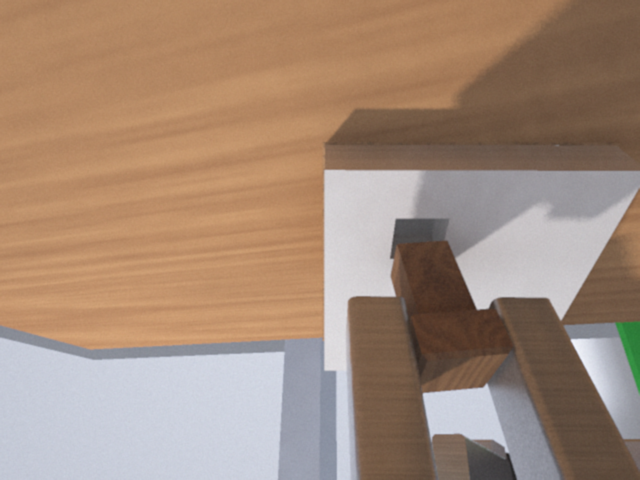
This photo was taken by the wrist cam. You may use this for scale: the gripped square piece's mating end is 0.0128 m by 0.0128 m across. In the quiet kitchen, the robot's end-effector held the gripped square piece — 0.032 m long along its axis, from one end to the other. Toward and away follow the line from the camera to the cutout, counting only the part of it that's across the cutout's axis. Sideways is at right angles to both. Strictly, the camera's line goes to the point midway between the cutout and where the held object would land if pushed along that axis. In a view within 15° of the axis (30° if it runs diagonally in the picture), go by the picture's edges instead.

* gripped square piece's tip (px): (417, 257)
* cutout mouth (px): (418, 239)
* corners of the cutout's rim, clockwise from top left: (395, 218), (449, 218), (439, 259), (389, 258)
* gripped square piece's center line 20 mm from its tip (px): (440, 325)
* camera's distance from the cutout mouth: 10.3 cm
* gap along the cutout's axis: 1.6 mm
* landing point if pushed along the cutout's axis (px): (416, 253)
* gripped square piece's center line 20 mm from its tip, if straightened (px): (433, 318)
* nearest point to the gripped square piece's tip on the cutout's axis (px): (419, 243)
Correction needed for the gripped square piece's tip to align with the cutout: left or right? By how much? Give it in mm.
1.5 mm right
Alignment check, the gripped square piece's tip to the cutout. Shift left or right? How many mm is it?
1.5 mm right
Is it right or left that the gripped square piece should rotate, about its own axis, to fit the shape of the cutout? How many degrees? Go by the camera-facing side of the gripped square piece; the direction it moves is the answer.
0.1° right
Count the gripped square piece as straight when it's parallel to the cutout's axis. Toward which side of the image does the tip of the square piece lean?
Left
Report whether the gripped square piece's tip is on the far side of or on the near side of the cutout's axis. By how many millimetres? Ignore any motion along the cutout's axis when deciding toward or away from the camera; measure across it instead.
4.6 mm to the far side
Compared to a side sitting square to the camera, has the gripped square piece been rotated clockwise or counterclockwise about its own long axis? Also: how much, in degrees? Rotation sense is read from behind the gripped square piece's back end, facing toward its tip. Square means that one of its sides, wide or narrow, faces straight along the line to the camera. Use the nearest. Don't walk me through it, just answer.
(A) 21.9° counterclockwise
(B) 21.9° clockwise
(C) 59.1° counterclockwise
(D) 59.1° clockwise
B
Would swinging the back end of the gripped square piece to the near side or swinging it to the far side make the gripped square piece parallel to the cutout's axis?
near side
